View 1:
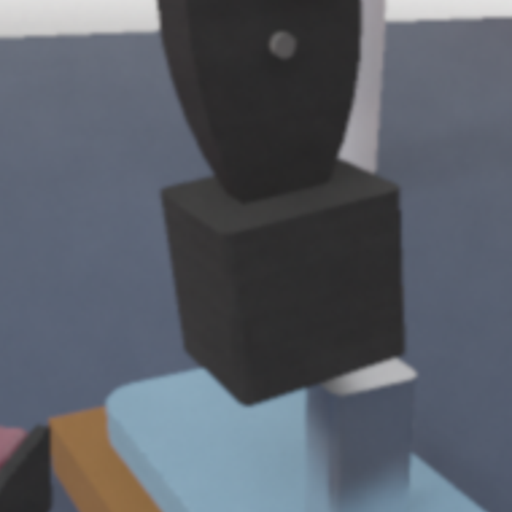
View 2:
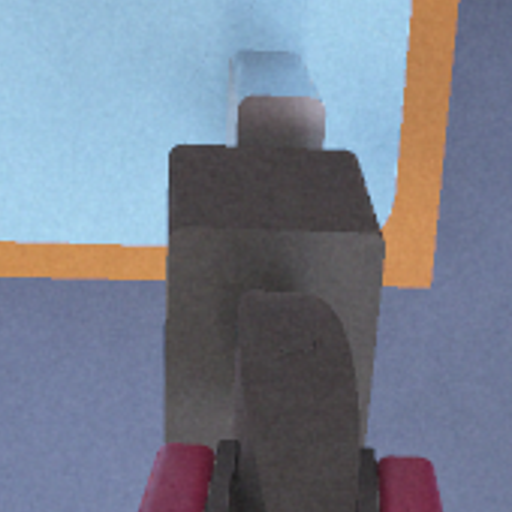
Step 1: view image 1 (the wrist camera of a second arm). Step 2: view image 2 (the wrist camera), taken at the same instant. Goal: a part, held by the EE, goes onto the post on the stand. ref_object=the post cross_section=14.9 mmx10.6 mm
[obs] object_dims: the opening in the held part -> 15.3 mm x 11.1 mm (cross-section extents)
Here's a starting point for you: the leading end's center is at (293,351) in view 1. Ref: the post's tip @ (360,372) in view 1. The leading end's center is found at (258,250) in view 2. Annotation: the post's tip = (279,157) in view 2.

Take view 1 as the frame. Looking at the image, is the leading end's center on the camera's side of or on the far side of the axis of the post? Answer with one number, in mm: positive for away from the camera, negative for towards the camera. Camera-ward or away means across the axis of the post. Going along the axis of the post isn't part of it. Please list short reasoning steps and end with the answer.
View 1: leading end at (293,351), post at (360,372)
View 2: leading end at (258,250), post at (279,157)
Let g be the gap along the axis, d the offset away from view 1's camera, and s the offset to the right in view 1
s ≈ -10.2 mm
In view 1 it looks 2.6 mm out along the axis: 0.9 g + 0.43 d + 0.02 s = 2.6
In view 2 it looks 10.0 mm out along the axis: 0.26 g - 0.72 d - 0.65 s = 10.0
Solving: g = 4.6 mm, d = -3.0 mm
=> -3.0

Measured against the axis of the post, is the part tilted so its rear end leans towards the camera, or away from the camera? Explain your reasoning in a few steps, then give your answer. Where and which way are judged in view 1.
Leading end at (293,351)
30 mm back along its center line: (274,152)
If it were straight, that would be at (294,148)
The difference has a component of 3.0 px towards the camera
At about 1.89 px/mm, that's 3.0 / 1.89 = 1.6 mm
Its rear end leans asin(1.6 / 30) = 3° that way, so its leading end points away from the camera
=> towards
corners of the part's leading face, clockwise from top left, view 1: (180,348), (334,302), (410,354), (244,410)
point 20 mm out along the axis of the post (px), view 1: (365,246)
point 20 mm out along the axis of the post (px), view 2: (292,203)
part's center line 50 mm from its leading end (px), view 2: (288,474)
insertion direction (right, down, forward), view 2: [-0.09, -0.40, 0.91]
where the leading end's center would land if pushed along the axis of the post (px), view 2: (256,238)
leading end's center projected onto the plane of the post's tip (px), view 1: (293,380)
